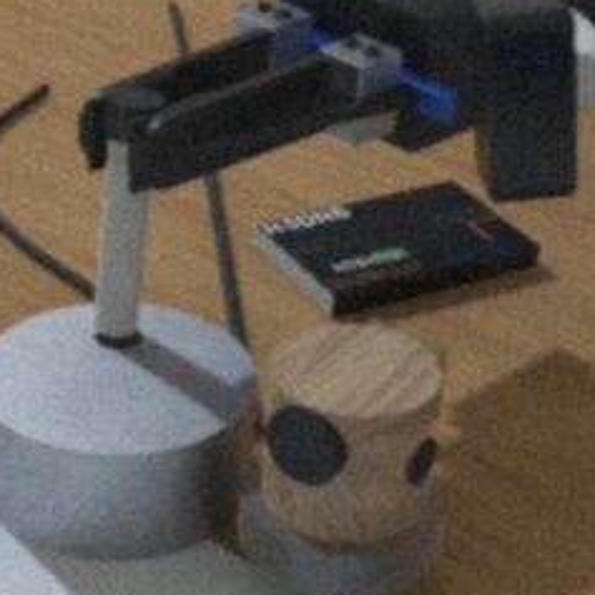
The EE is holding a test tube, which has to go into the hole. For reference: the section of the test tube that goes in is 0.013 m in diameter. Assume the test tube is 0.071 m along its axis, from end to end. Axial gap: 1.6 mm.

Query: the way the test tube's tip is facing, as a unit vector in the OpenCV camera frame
[-0.07, 0.84, 0.54]
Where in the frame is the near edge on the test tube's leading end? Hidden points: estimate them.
(115, 337)
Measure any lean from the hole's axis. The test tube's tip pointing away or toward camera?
toward
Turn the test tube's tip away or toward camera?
away
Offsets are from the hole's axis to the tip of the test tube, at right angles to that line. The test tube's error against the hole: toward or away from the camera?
Away
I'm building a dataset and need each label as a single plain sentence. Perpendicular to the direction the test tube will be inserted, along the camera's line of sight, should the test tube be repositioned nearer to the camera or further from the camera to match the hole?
It should be repositioned nearer to the camera.
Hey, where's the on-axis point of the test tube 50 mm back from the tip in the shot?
(129, 170)
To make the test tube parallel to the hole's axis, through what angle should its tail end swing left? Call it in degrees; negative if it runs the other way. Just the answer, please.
+4
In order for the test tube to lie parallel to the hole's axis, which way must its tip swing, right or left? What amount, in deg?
Right, 4°
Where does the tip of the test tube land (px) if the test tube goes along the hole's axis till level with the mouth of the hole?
(115, 332)
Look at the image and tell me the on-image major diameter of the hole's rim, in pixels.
48 px
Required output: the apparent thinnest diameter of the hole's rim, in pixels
25 px
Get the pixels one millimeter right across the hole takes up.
3.4
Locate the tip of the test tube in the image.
(115, 328)
